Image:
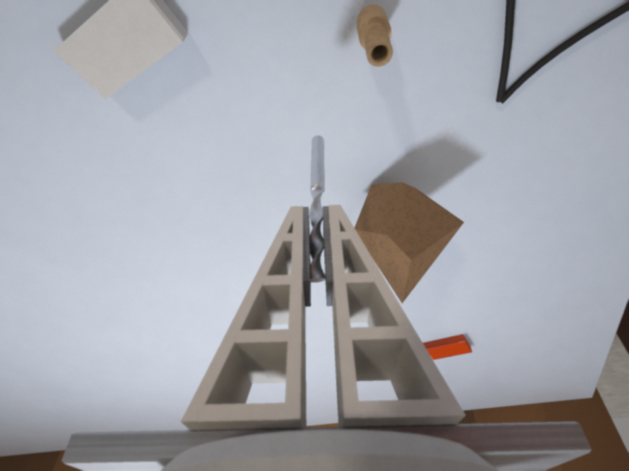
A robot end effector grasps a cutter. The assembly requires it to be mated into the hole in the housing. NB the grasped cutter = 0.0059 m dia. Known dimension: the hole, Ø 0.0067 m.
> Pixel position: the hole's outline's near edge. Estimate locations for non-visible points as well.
(379, 45)
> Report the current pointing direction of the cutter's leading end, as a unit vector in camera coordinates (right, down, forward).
[0.02, -0.75, 0.67]
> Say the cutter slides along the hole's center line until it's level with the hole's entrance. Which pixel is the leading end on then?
(318, 130)
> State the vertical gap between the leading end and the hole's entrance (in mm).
8.5 mm
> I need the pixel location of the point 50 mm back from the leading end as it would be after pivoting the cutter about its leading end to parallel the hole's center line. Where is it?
(317, 215)
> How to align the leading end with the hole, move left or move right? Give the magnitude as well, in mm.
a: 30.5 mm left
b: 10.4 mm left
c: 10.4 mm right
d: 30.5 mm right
d
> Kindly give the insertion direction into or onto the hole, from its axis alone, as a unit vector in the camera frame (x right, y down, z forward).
[0.02, -0.74, 0.67]
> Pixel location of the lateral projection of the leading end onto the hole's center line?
(382, 63)
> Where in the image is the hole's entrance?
(379, 54)
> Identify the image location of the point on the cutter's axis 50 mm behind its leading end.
(317, 215)
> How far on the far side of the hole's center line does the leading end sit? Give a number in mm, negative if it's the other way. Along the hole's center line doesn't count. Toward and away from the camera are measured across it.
+31.6
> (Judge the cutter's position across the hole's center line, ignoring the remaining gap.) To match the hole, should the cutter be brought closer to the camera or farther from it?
Closer
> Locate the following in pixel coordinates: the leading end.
(317, 139)
